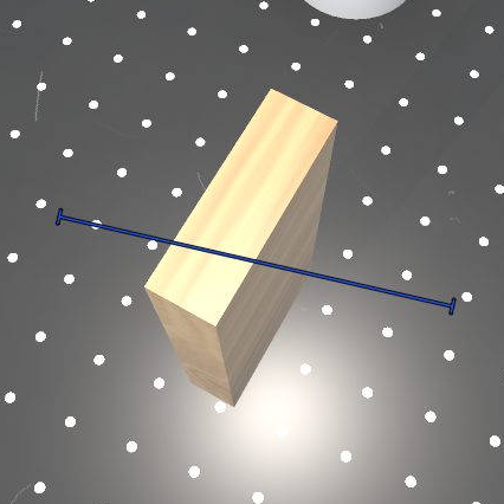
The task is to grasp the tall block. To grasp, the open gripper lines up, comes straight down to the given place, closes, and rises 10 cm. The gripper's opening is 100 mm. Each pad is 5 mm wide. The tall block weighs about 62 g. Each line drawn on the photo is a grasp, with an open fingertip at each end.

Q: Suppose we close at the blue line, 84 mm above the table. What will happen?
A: It's held firmly, and lifts cleanly.
